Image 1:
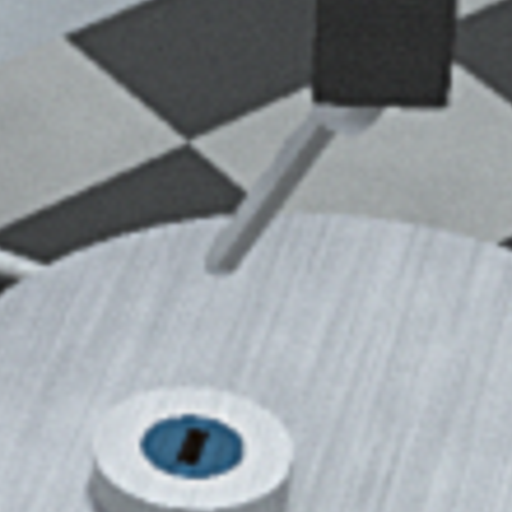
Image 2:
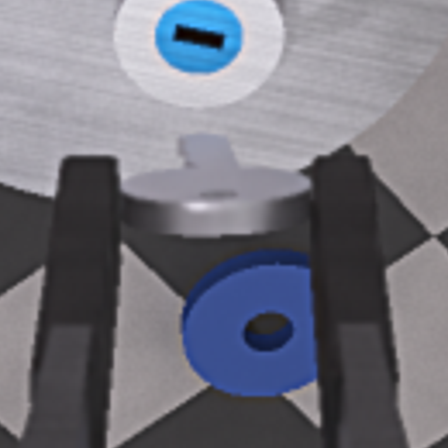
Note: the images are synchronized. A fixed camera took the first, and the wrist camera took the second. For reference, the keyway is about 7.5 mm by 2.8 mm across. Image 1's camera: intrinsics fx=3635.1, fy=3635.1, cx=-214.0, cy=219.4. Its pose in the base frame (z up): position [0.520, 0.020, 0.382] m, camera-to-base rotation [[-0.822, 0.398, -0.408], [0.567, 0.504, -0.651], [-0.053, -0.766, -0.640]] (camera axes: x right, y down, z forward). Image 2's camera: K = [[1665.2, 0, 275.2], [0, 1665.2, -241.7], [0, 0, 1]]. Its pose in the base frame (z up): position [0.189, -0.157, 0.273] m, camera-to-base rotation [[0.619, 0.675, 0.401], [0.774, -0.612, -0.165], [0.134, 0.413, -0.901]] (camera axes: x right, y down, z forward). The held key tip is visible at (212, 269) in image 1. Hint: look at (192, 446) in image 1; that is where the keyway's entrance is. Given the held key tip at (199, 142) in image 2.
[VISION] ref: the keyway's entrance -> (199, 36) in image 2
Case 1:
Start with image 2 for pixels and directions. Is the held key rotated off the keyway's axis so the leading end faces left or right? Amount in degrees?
left, 3°

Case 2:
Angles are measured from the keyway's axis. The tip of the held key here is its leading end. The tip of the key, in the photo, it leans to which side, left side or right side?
left

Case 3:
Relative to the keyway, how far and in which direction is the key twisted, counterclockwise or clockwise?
It's twisted 13° counterclockwise.

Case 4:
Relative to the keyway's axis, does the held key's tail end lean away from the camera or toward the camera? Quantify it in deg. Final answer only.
toward, 27°

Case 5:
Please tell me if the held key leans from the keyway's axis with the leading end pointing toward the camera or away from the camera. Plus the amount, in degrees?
away, 27°

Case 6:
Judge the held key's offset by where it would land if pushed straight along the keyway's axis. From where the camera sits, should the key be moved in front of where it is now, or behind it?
behind

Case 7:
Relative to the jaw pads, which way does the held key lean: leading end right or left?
left
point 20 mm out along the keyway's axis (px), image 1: (199, 315)
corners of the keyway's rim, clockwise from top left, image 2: (176, 23), (226, 33), (221, 49), (171, 39)
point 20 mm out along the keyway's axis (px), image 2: (197, 118)
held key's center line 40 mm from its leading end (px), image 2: (217, 204)
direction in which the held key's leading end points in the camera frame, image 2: [-0.09, 0.06, 0.99]
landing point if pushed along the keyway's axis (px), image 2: (201, 29)
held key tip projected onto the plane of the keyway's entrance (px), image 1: (202, 449)

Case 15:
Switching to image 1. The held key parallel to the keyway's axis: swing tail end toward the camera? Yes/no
no

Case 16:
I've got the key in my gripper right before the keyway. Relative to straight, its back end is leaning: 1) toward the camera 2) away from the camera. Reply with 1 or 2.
1
